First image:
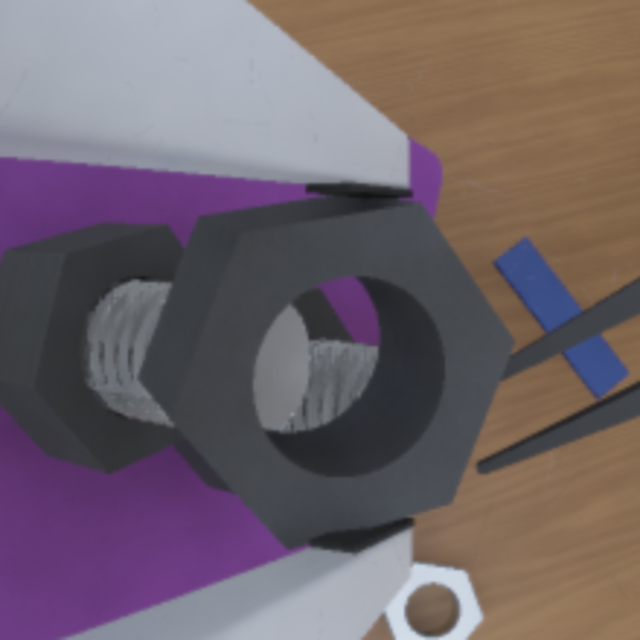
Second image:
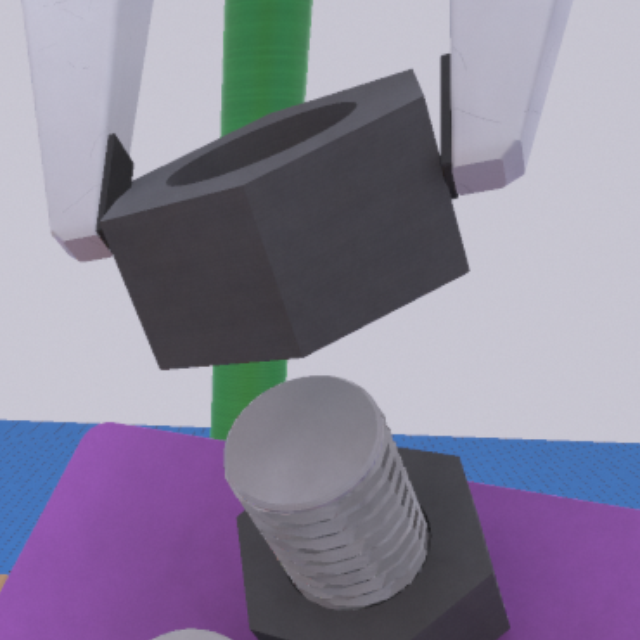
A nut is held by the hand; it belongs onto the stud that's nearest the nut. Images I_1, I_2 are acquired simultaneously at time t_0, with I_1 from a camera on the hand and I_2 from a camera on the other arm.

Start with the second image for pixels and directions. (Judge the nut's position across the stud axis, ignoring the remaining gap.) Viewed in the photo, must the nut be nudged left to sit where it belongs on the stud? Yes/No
Yes
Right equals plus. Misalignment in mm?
9.2 mm
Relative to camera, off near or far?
Far
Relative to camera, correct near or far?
Near
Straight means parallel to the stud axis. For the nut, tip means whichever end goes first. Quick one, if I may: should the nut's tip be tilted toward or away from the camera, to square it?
Away
